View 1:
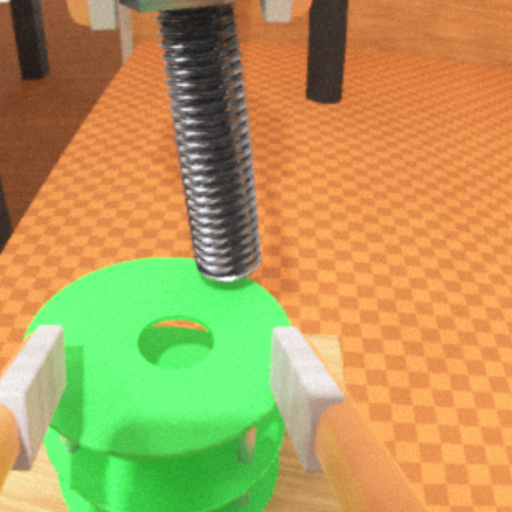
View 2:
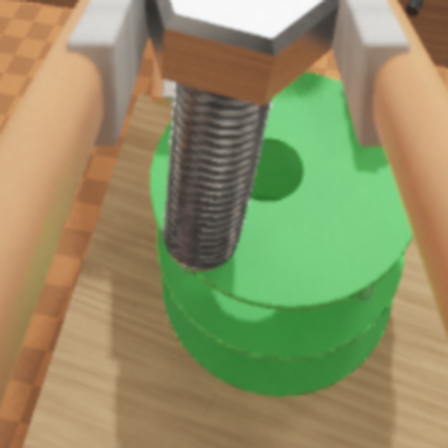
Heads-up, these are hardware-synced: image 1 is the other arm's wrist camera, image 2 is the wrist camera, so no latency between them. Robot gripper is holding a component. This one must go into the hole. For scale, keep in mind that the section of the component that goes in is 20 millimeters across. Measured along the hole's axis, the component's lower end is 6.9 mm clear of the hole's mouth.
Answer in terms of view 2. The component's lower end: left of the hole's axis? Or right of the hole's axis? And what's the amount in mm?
left, 17.3 mm
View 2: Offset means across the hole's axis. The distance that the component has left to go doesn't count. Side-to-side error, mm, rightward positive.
-17.3 mm
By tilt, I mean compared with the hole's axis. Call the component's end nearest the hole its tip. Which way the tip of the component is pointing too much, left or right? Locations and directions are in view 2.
It points too much to the left.
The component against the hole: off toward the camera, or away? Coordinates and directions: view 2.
toward the camera
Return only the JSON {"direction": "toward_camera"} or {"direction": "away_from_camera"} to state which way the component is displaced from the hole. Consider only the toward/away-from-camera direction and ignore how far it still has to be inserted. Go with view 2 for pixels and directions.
{"direction": "toward_camera"}
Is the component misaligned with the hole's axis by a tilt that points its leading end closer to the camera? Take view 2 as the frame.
no
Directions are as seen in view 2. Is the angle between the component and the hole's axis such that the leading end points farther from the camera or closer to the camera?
farther
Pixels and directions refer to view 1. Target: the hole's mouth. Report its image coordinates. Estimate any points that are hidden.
(175, 340)
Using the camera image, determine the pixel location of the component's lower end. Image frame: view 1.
(228, 263)
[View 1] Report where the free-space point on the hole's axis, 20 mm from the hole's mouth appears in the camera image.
(172, 283)
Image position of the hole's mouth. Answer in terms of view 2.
(266, 168)
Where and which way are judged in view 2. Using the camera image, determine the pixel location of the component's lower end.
(201, 234)
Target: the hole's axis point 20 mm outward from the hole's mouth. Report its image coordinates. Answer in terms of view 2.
(269, 125)
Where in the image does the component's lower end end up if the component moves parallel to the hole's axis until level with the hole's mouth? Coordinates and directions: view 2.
(202, 248)
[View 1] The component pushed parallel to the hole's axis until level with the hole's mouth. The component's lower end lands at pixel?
(228, 281)
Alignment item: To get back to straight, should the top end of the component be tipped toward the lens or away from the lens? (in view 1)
The top end should be tipped 2° toward the lens.
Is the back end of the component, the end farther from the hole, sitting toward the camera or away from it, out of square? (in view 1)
Away from it
